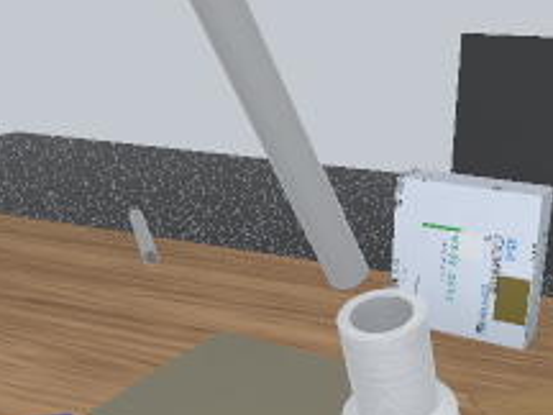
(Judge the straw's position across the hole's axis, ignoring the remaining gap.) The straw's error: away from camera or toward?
Away from the camera.
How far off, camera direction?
3.8 mm too far from the camera.
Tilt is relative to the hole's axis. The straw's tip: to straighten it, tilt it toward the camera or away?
Toward, by 6°.
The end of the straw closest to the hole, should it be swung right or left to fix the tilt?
It should be swung left.
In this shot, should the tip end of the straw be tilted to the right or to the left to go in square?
It should be tilted to the left.
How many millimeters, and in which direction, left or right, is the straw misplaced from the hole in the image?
6.5 mm, left
